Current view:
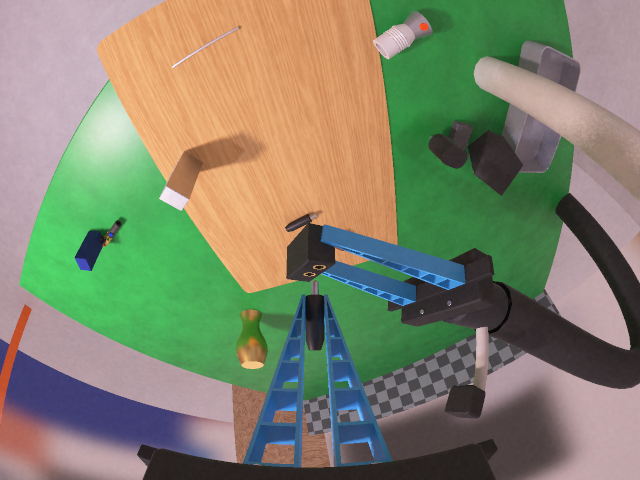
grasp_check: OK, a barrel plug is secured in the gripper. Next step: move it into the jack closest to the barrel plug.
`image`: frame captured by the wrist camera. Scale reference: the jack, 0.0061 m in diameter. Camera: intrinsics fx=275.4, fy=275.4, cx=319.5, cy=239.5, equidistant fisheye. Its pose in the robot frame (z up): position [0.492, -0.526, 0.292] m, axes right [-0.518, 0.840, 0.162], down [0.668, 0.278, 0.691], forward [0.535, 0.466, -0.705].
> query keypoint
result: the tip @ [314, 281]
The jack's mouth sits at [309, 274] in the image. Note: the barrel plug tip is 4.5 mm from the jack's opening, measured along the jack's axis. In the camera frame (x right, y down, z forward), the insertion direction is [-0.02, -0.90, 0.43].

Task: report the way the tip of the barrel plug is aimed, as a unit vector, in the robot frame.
[-0.37, -0.06, -0.93]
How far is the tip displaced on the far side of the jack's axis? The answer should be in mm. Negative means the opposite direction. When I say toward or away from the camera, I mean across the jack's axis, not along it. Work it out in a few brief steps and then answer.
Tip at [314, 281], jack at [309, 274]
Gap along the axis ≈ 4.5 mm
Pushed straight in, it lands at [314, 275]
Its miss has a component of 0.9 px away from the camera
Scale that way ≈ 0.45 px/mm
Offset = 0.9 / 0.45 = 2.0 mm
So: 2.0
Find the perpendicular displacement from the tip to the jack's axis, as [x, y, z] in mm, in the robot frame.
[0.3, -4.1, 0.2]
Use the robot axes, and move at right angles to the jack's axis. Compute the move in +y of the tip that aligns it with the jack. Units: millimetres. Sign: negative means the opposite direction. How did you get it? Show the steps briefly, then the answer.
Move right ≈ -3.6 mm, along [-0.51, 0.85, 0.14]
Move away from the camera ≈ -2.0 mm, along [0.78, 0.52, -0.34]
y: -3.6 × 0.85 + -2.0 × 0.52 = -4.1 mm
So: -4.1
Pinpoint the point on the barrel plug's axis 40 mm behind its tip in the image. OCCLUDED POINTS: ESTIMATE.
[314, 338]
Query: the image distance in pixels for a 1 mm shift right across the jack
1.4
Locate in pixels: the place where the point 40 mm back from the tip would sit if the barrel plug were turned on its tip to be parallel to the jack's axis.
[315, 338]
